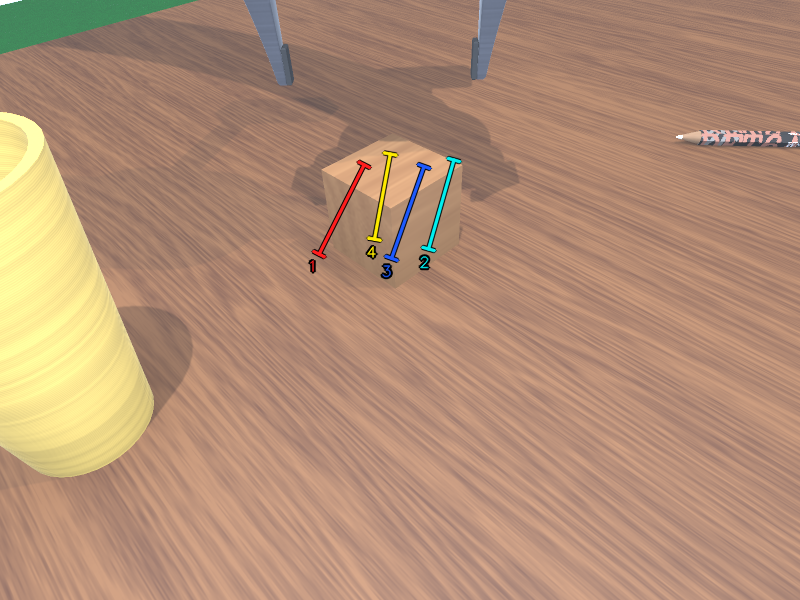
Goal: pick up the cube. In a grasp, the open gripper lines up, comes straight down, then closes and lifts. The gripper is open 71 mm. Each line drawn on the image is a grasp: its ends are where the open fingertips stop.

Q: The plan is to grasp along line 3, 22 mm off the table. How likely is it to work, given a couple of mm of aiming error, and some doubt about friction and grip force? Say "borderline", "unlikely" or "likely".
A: likely
